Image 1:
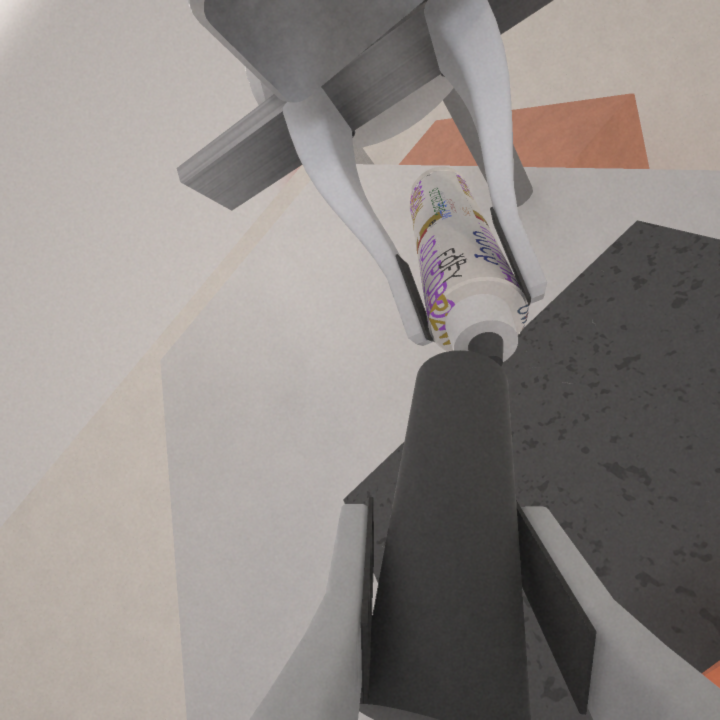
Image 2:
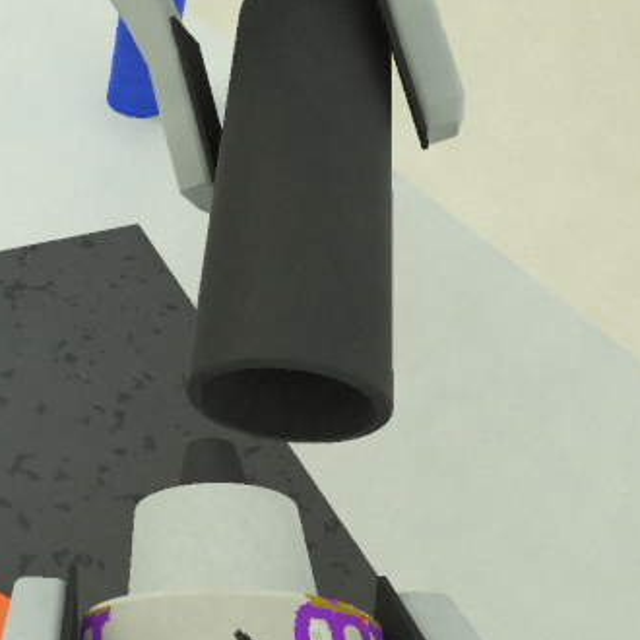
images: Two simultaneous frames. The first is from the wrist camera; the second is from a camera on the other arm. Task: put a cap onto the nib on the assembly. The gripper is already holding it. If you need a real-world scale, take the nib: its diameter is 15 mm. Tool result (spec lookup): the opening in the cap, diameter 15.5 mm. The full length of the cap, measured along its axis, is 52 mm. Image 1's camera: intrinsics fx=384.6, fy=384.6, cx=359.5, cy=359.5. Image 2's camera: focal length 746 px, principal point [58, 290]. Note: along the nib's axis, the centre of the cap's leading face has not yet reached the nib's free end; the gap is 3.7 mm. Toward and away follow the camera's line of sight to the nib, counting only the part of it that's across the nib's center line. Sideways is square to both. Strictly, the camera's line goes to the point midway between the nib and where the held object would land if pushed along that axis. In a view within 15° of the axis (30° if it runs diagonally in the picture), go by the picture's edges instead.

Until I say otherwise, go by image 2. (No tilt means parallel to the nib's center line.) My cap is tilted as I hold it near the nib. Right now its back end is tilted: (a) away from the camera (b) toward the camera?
b
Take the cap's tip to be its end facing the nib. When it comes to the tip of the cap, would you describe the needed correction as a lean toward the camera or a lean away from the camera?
Toward
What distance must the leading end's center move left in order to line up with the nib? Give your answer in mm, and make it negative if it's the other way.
7
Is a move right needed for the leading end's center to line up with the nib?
no
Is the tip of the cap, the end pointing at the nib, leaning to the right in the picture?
No
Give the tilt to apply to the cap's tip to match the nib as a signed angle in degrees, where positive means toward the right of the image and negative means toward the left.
+10.6°
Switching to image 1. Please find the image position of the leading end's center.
[460, 383]
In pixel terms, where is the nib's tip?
[491, 364]
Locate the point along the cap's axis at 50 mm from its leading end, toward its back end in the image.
[441, 703]
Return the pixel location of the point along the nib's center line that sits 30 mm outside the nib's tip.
[535, 500]
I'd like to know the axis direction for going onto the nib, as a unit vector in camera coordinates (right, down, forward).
[0.04, -0.66, 0.75]
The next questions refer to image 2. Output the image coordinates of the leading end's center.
[284, 406]
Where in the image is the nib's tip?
[210, 448]
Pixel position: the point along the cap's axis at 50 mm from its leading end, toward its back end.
[311, 32]
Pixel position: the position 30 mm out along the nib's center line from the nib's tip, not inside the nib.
[192, 201]
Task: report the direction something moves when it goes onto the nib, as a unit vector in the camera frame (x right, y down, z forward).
[-0.05, 0.81, -0.59]
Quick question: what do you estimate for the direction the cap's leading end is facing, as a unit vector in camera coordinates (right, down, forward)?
[-0.21, 0.85, -0.49]
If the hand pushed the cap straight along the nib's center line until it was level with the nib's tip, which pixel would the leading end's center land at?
[289, 444]
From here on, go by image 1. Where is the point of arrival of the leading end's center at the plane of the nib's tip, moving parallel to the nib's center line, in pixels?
[457, 371]
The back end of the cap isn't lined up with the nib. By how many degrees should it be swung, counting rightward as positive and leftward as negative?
+10.4°
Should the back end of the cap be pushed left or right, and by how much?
Right, 10.4°
